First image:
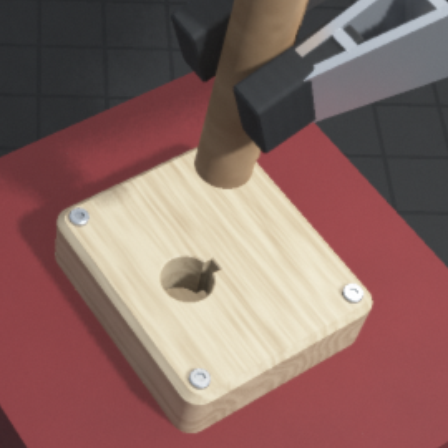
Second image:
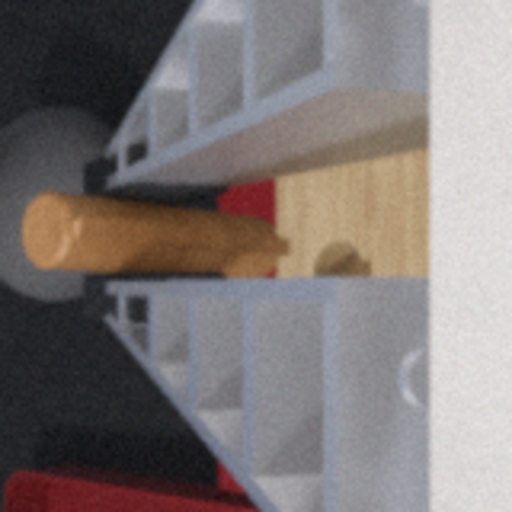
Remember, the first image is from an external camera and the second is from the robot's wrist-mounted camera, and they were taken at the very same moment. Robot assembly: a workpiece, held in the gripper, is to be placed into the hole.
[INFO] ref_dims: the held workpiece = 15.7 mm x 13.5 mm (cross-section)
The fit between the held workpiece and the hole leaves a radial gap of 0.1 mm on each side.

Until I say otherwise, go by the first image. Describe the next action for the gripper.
Swing the workpiece's back end 3° to the near side, pivoting on its tip. Shift the workpiece 2.1 mm left and 7.0 mm to the near side. Then slide it straight in.
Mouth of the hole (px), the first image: [187, 278]
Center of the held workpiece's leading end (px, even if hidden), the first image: [222, 168]
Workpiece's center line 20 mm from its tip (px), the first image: [239, 108]
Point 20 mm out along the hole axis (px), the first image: [197, 232]
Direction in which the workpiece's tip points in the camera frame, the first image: [-0.10, 0.59, 0.80]
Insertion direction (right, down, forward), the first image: [-0.06, 0.56, 0.83]
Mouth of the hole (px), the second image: [336, 269]
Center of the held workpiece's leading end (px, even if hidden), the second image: [255, 248]
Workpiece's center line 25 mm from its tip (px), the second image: [175, 241]
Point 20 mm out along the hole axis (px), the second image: [282, 267]
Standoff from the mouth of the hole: 37.0 mm
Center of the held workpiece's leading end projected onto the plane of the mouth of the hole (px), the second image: [360, 254]
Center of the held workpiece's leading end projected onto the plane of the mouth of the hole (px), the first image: [200, 257]
